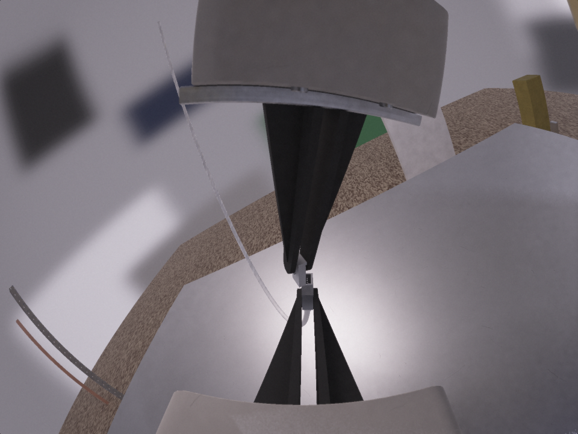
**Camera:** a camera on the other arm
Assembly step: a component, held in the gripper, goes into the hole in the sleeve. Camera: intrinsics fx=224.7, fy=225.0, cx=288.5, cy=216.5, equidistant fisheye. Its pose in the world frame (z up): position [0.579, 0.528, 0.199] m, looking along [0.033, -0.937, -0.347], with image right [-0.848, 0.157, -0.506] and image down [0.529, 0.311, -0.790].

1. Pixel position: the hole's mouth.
(307, 278)
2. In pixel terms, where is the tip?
(299, 281)
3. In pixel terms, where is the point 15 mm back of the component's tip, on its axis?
(298, 264)
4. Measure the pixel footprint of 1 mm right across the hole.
1.6
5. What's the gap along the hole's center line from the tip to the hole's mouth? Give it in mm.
1.3 mm
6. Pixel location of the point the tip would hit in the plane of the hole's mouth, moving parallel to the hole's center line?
(299, 282)
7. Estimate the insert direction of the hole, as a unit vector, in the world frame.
[0.44, -0.12, -0.89]
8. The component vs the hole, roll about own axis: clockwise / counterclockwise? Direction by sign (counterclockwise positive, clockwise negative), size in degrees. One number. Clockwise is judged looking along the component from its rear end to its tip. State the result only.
28
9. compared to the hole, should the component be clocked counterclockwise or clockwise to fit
clockwise
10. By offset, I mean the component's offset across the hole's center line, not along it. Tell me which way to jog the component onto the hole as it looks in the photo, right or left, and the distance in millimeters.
Right, 5.0 millimeters
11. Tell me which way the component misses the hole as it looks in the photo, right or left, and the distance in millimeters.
Left, 5.0 millimeters
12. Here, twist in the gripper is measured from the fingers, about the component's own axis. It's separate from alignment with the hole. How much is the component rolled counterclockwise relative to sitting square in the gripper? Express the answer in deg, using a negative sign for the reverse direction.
7
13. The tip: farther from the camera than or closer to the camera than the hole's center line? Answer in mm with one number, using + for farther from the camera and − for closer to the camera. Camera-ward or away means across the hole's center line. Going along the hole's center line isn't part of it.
-3.6
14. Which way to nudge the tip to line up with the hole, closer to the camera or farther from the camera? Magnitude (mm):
Farther, 3.6 mm
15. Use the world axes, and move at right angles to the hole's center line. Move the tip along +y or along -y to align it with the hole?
-y
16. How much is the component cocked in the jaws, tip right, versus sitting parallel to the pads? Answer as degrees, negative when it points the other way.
9
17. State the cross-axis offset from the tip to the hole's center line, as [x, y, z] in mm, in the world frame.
[-5.2, -2.6, -2.2]
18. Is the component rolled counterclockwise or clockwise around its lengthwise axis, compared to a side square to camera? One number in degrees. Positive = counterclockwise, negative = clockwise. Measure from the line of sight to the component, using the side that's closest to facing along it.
26
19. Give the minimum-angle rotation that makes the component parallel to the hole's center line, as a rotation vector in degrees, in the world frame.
[7, -2, 4]
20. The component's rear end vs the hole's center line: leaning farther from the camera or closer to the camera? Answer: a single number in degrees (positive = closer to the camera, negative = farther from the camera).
8
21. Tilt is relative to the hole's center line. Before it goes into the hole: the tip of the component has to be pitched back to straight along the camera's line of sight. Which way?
Toward the lens
